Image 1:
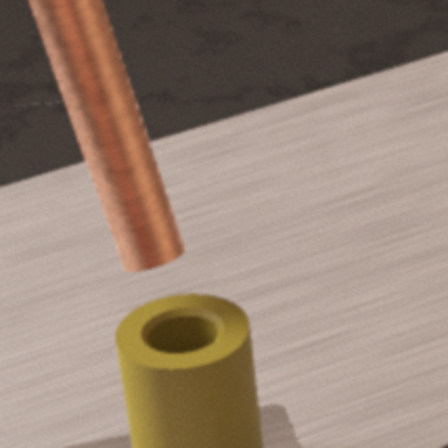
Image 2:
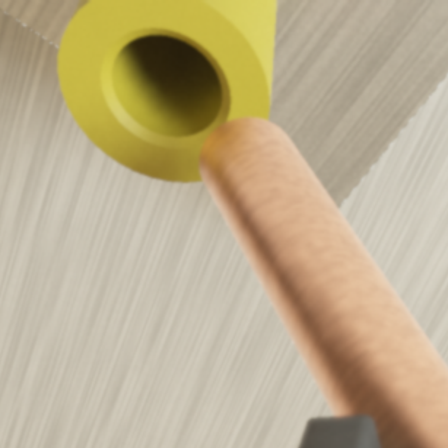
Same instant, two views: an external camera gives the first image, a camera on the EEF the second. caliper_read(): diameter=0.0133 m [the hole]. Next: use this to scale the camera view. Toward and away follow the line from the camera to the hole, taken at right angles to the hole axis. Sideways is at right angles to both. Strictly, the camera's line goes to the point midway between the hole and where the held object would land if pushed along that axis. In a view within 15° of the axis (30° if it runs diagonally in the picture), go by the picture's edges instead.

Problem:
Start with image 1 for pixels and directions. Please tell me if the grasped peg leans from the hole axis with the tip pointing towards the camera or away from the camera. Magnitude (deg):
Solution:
Towards, 14°
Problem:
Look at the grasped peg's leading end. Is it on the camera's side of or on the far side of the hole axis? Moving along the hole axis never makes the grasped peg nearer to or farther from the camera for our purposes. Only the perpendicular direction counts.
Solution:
Far side
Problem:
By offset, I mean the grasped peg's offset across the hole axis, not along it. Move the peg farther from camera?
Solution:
No
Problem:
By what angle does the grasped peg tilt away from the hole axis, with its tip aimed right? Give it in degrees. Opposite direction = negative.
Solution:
11
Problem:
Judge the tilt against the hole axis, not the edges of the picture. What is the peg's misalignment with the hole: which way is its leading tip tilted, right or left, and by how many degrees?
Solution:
Right, 11 degrees
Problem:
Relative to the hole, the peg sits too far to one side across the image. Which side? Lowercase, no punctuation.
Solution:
left
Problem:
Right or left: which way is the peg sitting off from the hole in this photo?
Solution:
left
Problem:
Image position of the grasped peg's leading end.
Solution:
(154, 258)
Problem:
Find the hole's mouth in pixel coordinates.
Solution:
(182, 330)
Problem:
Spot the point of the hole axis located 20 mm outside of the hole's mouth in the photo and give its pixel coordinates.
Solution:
(169, 236)
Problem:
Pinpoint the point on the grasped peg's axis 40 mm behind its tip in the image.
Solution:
(83, 51)
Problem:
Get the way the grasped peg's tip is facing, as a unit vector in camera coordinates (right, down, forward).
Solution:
[0.29, 0.86, 0.42]
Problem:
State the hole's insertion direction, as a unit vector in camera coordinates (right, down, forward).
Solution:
[0.07, 0.77, 0.64]
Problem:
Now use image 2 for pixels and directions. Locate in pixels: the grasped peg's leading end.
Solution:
(248, 163)
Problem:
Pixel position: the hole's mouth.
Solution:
(167, 90)
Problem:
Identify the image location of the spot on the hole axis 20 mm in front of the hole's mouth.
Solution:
(150, 157)
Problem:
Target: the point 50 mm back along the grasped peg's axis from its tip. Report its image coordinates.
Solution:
(392, 394)
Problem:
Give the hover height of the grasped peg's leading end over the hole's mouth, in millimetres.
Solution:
9.6 mm
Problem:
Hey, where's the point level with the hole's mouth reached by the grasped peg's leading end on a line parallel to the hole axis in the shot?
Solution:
(251, 132)
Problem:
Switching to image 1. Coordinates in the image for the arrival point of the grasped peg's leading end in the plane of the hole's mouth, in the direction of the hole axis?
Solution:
(161, 302)
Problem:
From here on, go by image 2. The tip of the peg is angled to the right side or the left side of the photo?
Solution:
It is angled to the left side.
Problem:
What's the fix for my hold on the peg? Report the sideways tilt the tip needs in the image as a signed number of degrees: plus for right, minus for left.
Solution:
18°
